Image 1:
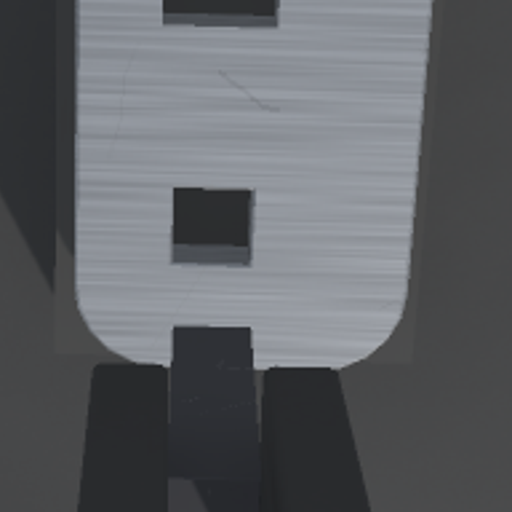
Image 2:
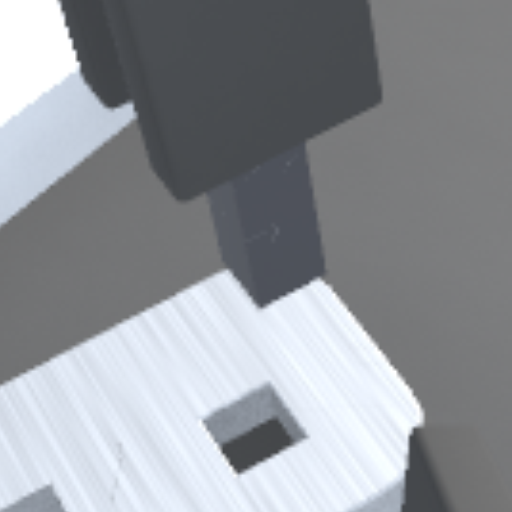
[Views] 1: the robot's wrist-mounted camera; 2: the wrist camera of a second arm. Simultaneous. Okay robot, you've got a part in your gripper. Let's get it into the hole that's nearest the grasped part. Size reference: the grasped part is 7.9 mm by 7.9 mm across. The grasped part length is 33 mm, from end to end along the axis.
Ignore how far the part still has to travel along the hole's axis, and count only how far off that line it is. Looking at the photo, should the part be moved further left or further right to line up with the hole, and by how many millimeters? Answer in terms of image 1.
Further right, 0.9 mm
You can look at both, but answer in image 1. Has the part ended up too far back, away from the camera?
Yes
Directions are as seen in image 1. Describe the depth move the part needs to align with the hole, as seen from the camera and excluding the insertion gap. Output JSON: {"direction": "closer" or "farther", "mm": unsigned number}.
{"direction": "closer", "mm": 6.3}
